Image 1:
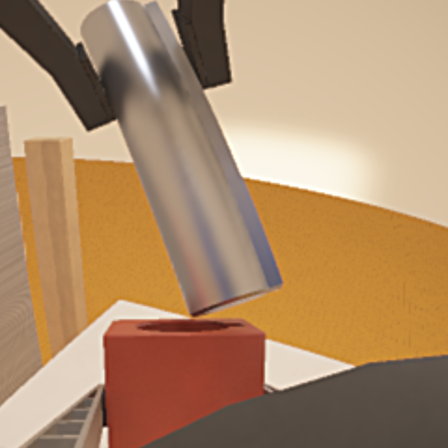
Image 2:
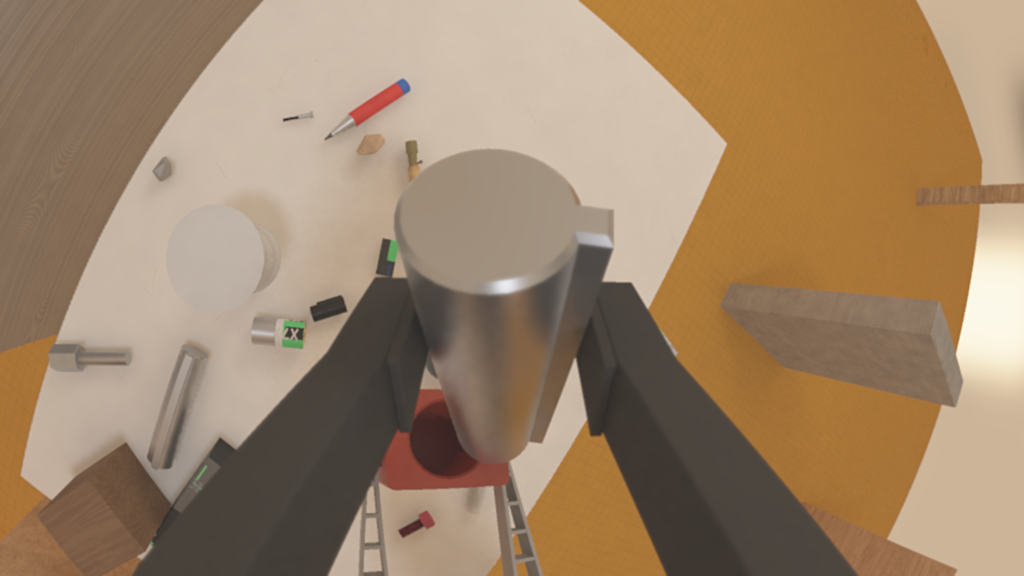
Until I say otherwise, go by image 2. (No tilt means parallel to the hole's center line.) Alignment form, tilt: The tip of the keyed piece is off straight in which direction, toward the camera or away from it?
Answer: The tip is off straight by 15.4° away from the camera.
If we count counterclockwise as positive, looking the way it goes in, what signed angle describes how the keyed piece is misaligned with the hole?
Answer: -13.4°
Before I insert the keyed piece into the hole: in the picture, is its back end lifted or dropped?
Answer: Lifted
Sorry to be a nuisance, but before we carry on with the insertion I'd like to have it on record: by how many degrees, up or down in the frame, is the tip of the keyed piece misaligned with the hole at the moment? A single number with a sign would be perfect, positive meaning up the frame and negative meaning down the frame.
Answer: -14.4°
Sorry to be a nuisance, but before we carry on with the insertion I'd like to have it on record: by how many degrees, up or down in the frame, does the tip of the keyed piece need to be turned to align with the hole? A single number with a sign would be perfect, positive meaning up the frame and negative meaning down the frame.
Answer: +14.4°
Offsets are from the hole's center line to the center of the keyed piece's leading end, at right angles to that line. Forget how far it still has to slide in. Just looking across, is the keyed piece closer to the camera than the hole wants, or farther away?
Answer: farther away
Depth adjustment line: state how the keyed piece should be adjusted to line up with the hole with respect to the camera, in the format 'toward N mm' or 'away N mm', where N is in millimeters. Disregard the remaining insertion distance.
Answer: toward 17.5 mm
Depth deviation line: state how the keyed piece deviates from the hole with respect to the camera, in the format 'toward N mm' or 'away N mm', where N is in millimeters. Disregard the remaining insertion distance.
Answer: away 17.5 mm
